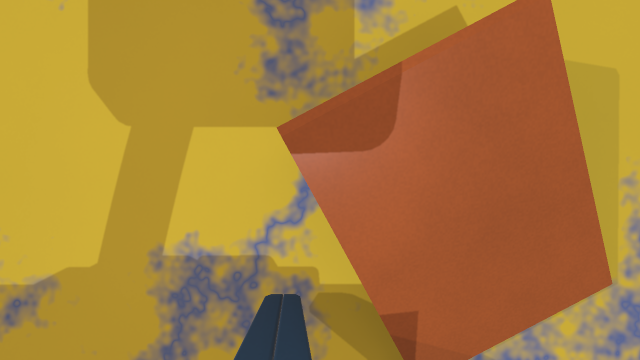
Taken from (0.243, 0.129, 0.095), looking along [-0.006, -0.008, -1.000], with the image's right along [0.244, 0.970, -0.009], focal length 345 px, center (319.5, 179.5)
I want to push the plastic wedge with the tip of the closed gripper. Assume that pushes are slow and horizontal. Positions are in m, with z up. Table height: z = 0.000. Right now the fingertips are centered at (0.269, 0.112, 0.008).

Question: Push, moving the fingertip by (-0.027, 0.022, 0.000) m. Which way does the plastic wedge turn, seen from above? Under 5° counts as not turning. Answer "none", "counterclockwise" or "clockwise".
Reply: clockwise

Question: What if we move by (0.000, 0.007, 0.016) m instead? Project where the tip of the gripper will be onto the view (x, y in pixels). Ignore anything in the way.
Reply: (307, 320)
